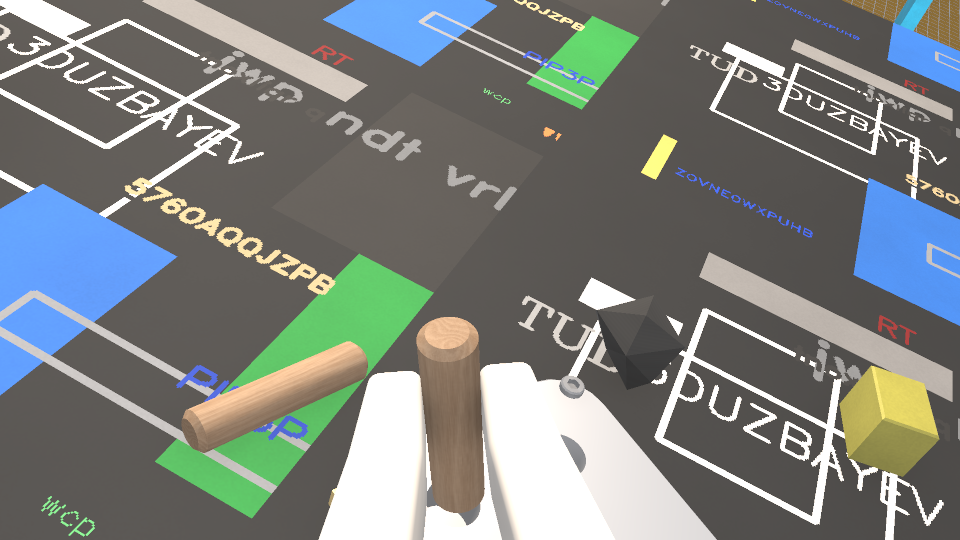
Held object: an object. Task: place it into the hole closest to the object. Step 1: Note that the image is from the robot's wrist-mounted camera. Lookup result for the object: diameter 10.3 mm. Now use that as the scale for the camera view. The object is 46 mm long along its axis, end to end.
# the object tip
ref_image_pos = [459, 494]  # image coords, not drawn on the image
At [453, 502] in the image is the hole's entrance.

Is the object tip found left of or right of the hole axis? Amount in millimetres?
right, 0.4 mm

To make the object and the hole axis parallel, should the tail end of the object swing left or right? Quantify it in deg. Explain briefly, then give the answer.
Leading end at [459, 494]
30 mm back along its center line: [451, 395]
If it were straight, that would be at [501, 398]
The difference has a component of 46.3 px left
At about 5.71 px/mm, that's 46.3 / 5.71 = 8.1 mm
Its tail end leans asin(8.1 / 30) = 16° that way, so its leading end points right
Final answer: right, 16°

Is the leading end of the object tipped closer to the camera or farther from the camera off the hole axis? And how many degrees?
farther, 6°

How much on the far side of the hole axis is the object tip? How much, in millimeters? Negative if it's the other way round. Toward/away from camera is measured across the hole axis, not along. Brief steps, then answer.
Leading end at [459, 494], hole at [453, 502]
Gap along the axis ≈ 4.2 mm
Pushed straight in, it lands at [453, 506]
Its miss has a component of 3.8 px closer to the camera
Scale that way ≈ 4.15 px/mm
Offset = 3.8 / 4.15 = 0.9 mm
Final answer: -0.9

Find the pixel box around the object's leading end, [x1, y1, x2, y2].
[440, 479, 477, 510]

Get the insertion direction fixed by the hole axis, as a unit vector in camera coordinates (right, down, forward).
[-0.26, 0.72, 0.64]

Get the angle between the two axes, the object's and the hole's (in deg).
17°
